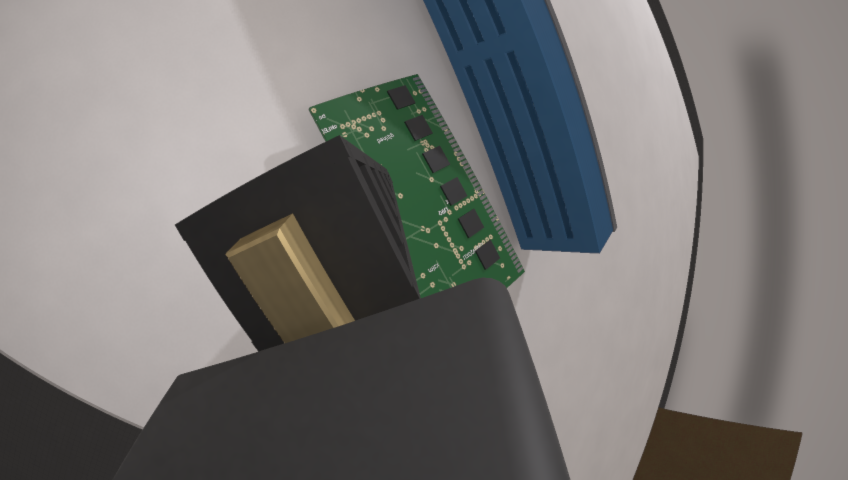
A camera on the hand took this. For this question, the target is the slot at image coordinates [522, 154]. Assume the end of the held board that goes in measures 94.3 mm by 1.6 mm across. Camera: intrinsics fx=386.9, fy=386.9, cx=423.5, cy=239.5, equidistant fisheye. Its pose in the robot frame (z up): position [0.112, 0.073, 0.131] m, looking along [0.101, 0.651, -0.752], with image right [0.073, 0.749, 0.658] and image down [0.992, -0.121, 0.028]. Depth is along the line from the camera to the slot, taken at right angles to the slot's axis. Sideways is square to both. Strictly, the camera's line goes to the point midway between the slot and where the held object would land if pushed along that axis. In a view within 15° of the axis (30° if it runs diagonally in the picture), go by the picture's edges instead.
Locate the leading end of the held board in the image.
(472, 172)

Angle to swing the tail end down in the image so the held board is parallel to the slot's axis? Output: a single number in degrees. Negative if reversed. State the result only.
6

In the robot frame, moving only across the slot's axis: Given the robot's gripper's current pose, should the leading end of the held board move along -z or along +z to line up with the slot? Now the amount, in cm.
0.0 cm

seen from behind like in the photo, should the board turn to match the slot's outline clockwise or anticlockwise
clockwise

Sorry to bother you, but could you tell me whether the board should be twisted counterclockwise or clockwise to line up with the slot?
Clockwise

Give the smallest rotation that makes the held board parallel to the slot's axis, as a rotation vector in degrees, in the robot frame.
[-3, -1, 5]

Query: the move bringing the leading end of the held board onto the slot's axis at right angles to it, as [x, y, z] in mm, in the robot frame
[7.4, 3.5, -0.5]

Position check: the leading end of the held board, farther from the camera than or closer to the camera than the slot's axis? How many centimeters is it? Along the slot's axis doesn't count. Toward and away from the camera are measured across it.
Closer, 0.4 cm

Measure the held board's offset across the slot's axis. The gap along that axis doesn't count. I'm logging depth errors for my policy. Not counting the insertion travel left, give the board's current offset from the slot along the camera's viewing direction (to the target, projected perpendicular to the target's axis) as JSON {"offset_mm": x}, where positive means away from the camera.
{"offset_mm": -4}

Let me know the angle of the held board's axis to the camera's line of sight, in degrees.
47°

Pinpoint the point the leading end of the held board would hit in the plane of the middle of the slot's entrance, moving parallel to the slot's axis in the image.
(517, 138)

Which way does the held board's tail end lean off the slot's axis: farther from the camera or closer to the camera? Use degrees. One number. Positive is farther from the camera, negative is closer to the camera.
1

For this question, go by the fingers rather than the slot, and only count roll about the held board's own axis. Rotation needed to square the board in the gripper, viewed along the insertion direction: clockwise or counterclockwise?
Clockwise

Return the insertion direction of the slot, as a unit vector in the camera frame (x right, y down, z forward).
[0.64, -0.54, 0.54]

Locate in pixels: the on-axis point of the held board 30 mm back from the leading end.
(419, 201)

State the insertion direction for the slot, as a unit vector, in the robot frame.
[-0.43, 0.90, 0.00]

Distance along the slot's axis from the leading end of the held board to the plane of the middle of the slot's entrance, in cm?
3.9 cm
